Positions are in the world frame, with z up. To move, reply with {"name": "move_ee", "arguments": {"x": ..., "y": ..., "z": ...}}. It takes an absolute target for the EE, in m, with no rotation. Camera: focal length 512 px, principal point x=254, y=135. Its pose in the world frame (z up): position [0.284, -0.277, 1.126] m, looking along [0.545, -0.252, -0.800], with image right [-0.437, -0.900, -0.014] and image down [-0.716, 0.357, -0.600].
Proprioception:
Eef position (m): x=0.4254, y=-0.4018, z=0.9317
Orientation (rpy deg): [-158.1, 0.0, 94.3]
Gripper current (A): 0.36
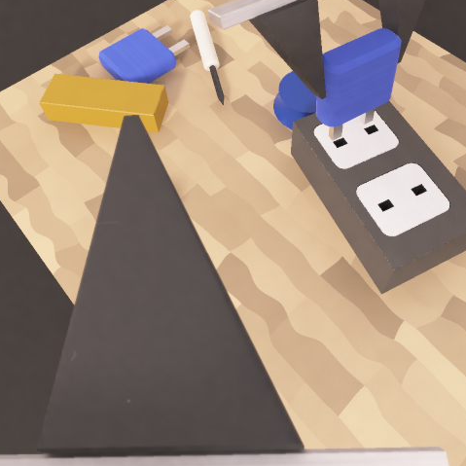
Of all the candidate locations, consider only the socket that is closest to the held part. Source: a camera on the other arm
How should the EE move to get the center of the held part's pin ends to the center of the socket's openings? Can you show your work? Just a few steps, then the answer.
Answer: Now at x=0.4254, y=-0.4018, z=0.9317
Move by x=0.0024, y=-0.0074, z=-0.0142
x: 0.4254 + 0.0024 = 0.4278
y: -0.4018 - 0.0074 = -0.4092
z: 0.9317 - 0.0142 = 0.9175
So: {"name": "move_ee", "arguments": {"x": 0.4278, "y": -0.4092, "z": 0.9175}}
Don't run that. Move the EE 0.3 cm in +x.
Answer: {"name": "move_ee", "arguments": {"x": 0.4284, "y": -0.4018, "z": 0.9317}}
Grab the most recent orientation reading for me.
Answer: [-158.1, 0.0, 94.3]
